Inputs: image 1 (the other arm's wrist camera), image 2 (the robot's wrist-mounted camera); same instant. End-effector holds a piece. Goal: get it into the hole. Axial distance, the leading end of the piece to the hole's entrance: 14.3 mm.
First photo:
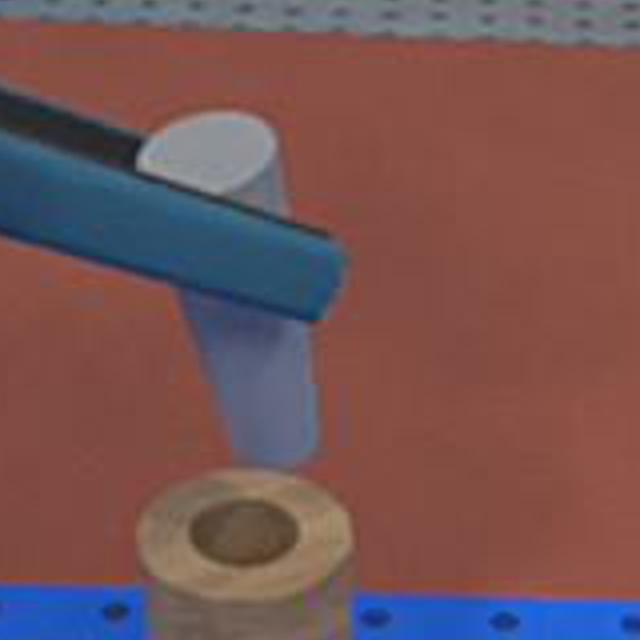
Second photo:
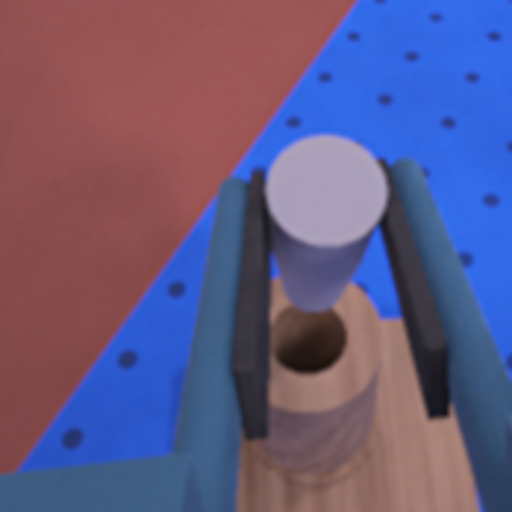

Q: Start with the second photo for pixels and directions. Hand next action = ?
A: Tilt the piece's top 3° to the left and 12° away from the viewer, pivoting on its tip. Move the piece 1.6 mm to the left and 4.2 mm toward the viewer. Then slide it straight in.
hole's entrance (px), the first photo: (244, 532)
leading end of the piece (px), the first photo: (275, 440)
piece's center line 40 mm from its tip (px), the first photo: (209, 168)
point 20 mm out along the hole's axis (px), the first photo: (238, 404)
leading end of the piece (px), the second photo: (313, 281)
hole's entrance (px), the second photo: (308, 336)
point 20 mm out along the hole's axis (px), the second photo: (304, 288)
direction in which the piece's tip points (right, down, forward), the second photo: [-0.05, 0.43, 0.90]
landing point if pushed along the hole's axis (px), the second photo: (315, 315)
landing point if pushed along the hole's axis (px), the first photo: (277, 529)
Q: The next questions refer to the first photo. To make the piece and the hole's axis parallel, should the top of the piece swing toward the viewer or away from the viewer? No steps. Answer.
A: away
